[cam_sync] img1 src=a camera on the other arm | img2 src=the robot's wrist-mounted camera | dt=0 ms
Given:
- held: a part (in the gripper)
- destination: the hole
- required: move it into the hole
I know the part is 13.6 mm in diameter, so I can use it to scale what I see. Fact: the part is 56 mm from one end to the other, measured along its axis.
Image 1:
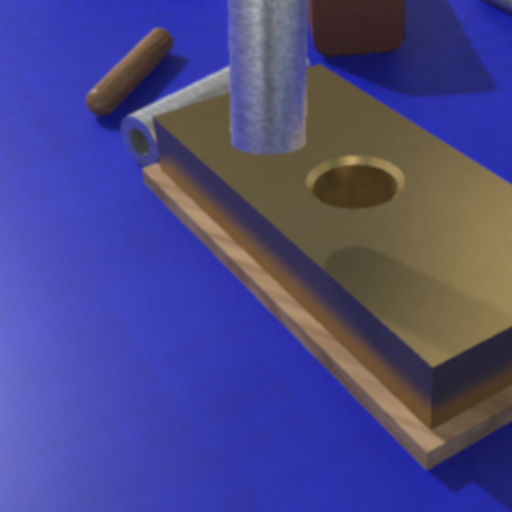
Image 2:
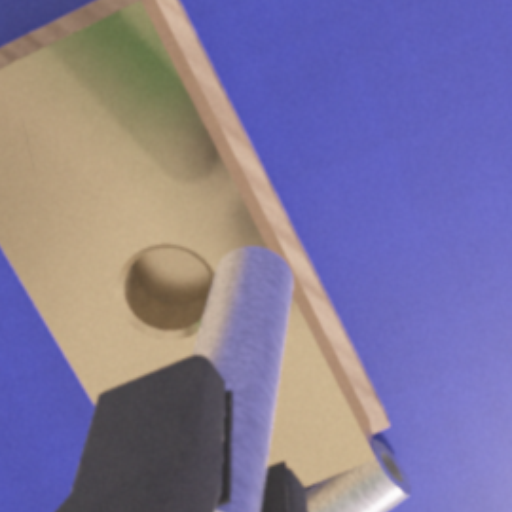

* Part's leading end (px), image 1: [268, 142]
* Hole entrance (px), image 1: [355, 181]
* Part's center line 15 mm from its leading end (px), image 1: [268, 60]
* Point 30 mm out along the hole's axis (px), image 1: [352, 43]
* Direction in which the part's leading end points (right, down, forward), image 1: [-0.03, 0.92, 0.40]
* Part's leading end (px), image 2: [254, 279]
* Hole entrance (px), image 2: [167, 292]
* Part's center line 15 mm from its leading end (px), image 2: [242, 333]
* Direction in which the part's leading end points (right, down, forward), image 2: [0.09, -0.44, 0.89]
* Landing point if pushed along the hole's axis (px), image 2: [257, 245]
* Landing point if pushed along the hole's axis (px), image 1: [274, 217]
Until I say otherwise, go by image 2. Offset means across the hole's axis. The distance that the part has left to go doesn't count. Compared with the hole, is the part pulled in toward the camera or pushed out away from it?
Pulled in
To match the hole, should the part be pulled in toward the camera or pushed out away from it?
Pushed out
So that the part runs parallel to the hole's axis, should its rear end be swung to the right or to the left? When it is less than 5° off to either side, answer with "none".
none
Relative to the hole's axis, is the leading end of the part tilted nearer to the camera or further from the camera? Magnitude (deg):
12° nearer
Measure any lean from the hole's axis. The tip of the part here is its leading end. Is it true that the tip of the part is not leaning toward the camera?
No
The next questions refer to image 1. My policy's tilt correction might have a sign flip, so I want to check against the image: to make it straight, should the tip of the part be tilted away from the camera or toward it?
The tip should be tilted away from the camera.
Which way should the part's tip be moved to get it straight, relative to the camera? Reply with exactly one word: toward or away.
away
